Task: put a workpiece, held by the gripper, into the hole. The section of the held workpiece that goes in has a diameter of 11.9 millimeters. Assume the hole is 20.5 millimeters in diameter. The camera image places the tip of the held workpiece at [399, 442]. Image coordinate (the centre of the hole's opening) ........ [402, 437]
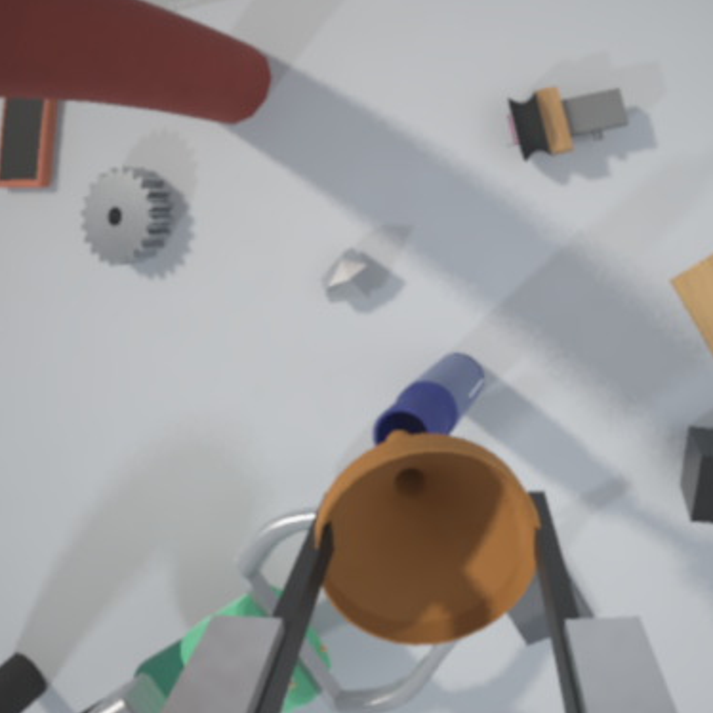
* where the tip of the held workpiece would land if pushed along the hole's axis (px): [402, 439]
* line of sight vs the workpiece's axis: 21°

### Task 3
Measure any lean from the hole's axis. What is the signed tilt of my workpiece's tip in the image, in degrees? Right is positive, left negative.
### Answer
-22°

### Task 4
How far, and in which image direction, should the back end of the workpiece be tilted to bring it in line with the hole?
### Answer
22° to the left
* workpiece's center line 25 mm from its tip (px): [406, 469]
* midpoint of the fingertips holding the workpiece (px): [434, 506]
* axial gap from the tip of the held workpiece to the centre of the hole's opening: 4.0 mm
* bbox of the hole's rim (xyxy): [376, 410, 429, 464]
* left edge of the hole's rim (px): [376, 436]
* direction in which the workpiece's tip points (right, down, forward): [-0.19, -0.32, 0.93]

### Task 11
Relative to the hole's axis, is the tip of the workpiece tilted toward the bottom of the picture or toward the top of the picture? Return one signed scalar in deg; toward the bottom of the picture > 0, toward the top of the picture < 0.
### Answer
-3

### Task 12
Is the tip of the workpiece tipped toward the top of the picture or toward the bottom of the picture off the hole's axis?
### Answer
up
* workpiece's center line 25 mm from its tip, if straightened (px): [377, 466]

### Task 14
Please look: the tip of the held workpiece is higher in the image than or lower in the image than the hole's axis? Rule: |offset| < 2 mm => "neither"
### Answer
neither
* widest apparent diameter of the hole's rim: 56 px
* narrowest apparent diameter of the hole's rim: 50 px
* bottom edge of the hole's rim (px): [403, 463]
